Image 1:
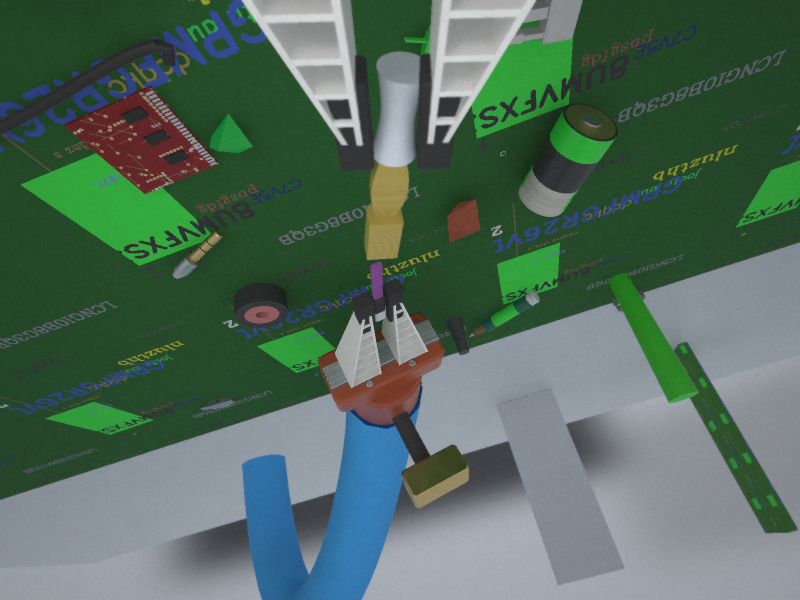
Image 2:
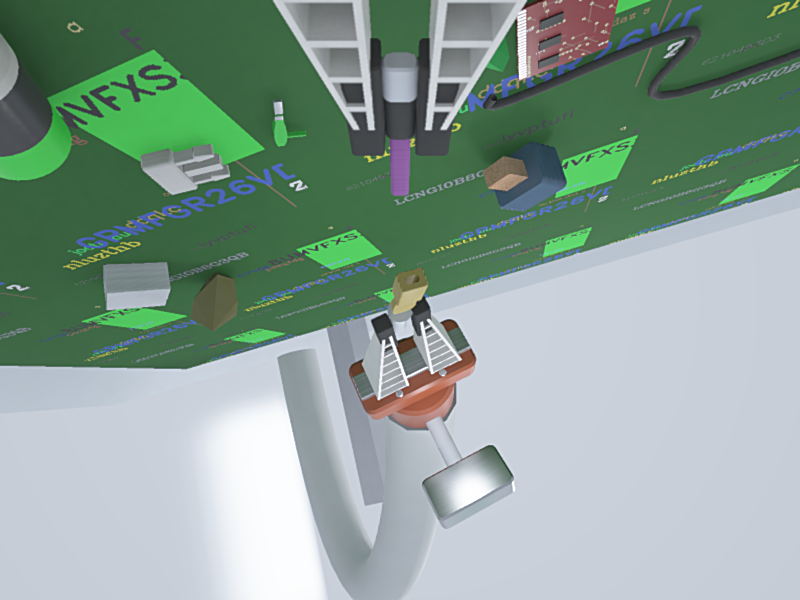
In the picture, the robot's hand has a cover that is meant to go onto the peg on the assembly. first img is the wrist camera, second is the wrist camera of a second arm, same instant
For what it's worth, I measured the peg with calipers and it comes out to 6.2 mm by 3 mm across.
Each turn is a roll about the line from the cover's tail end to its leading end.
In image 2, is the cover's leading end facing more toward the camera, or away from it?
Toward
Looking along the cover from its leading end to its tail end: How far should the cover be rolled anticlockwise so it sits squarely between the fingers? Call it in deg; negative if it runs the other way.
+8
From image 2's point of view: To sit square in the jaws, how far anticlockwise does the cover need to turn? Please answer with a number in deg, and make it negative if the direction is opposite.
+8
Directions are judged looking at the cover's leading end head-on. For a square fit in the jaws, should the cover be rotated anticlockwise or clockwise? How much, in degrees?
Anticlockwise, 8°
